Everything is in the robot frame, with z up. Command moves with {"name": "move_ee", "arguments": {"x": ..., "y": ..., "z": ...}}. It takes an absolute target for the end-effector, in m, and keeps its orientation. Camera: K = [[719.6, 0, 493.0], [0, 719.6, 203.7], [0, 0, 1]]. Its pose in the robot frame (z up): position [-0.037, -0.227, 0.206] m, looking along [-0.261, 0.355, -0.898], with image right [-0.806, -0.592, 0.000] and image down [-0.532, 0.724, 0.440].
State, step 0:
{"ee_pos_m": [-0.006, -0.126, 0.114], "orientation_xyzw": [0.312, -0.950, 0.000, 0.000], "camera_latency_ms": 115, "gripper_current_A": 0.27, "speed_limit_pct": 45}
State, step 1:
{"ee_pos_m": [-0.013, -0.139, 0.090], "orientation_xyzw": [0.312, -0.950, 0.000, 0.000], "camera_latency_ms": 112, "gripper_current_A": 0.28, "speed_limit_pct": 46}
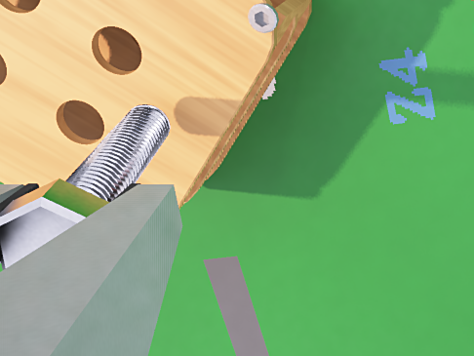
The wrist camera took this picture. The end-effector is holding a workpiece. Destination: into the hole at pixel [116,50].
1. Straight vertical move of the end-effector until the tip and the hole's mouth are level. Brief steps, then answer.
Now at [-0.013, -0.139, 0.090]
Move by [0.000, 0.000, -0.007]
x: -0.013 + 0.000 = -0.013
y: -0.139 + 0.000 = -0.139
z: 0.090 - 0.007 = 0.083
Final answer: {"name": "move_ee", "arguments": {"x": -0.013, "y": -0.139, "z": 0.083}}
